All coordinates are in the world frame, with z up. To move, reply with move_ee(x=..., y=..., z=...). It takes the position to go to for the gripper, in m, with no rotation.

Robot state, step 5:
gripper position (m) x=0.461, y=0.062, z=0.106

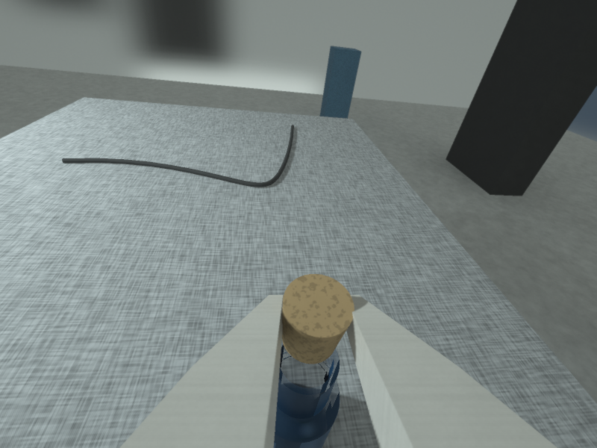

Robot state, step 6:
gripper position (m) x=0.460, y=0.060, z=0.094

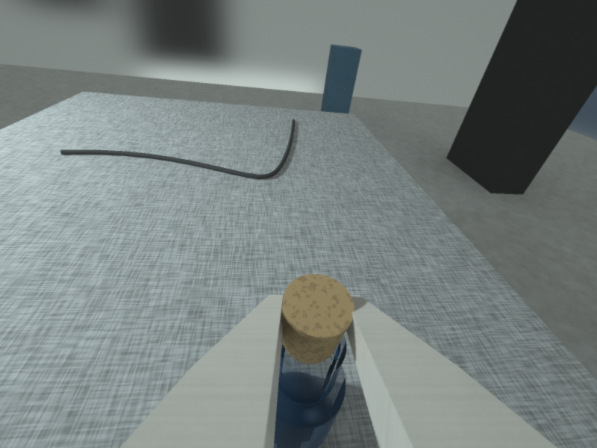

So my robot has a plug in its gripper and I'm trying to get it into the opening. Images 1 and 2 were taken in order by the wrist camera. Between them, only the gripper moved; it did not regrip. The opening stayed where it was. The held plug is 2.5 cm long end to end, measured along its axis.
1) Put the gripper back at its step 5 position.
move_ee(x=0.461, y=0.062, z=0.106)
